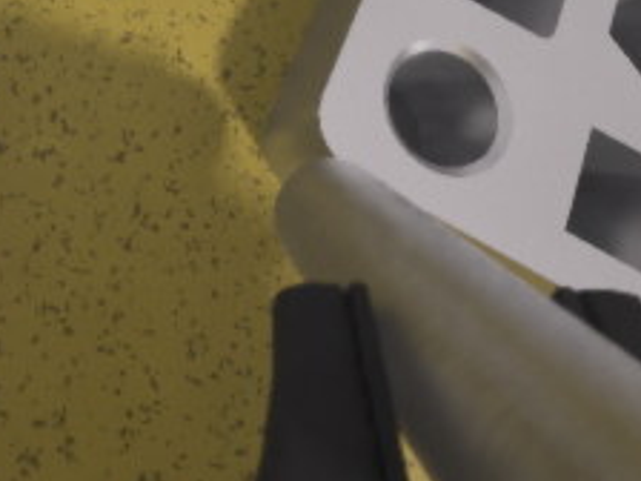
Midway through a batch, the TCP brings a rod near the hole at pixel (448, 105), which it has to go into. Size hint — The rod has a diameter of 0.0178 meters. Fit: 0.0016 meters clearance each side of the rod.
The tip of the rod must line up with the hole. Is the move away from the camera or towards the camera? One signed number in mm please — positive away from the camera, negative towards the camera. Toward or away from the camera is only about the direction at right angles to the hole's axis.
31.2

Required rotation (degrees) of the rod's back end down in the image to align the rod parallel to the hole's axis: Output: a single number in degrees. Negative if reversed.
-14.9

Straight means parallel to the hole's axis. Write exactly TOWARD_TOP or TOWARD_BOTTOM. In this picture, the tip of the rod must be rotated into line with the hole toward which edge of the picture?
TOWARD_BOTTOM

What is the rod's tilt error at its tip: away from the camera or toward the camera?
The tip is off by 12.8° away from the camera.

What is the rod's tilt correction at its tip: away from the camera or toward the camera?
The tip needs 12.8° toward the camera.

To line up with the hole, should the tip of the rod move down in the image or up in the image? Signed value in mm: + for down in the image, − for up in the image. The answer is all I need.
-12.2

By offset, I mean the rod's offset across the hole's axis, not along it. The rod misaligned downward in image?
Yes

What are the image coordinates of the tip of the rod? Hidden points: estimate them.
(330, 215)

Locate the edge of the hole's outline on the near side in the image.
(396, 117)

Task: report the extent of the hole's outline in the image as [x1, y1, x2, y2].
[392, 48, 503, 166]

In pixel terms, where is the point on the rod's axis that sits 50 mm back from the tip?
(473, 365)

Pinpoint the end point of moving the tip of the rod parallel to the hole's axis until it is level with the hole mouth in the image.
(308, 217)

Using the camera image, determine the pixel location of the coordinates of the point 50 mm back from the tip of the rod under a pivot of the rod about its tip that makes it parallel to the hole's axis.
(537, 191)
